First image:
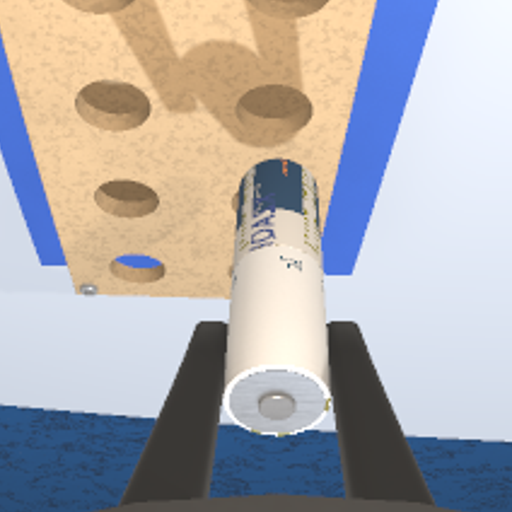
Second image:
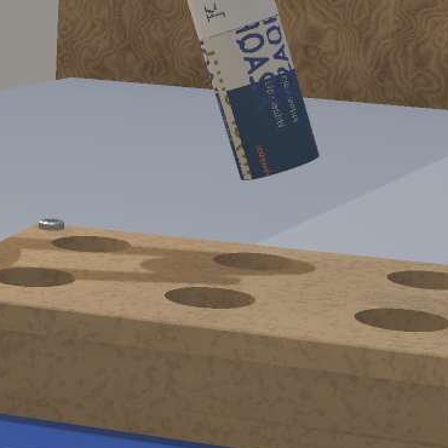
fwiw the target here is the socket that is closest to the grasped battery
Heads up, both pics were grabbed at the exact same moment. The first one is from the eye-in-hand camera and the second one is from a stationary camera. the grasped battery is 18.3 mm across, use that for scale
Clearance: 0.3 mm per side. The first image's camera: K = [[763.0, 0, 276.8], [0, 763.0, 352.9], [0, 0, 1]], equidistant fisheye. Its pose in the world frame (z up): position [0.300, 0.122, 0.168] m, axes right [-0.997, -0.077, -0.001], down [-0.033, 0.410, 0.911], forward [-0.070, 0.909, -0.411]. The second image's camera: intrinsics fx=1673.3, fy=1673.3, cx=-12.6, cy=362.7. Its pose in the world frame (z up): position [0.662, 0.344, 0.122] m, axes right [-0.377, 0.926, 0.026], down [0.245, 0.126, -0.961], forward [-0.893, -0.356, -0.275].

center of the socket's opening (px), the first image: [274, 111]
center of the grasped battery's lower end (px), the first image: [278, 191]
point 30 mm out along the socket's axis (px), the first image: [273, 210]
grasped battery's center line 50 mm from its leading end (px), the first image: [277, 341]
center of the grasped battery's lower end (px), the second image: [280, 168]
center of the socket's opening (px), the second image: [254, 261]
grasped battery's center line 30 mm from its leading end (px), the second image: [242, 40]
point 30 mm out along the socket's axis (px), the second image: [263, 130]
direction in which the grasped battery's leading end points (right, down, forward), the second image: [0.31, 0.94, 0.16]
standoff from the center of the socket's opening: 21.6 mm
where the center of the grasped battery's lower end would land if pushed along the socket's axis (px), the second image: [273, 262]
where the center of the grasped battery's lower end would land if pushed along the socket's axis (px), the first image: [278, 122]
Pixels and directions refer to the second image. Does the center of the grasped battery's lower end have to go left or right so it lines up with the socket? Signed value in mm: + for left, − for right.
4.3
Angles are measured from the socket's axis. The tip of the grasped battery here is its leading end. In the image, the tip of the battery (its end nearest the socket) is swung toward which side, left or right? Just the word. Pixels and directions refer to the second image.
right
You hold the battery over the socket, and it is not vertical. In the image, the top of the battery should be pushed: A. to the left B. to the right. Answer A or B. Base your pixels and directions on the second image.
B
